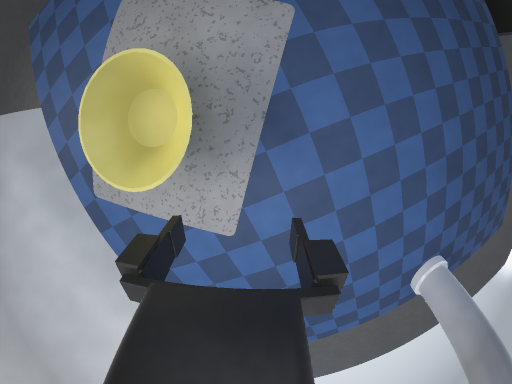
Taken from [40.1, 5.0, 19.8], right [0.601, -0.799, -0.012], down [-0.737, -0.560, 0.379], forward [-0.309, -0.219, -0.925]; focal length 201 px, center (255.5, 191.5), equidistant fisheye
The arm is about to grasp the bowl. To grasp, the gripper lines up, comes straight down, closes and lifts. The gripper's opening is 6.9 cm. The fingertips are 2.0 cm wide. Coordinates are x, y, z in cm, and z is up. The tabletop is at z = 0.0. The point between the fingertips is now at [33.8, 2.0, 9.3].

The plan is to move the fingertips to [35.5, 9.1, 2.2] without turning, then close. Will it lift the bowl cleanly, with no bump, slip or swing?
No
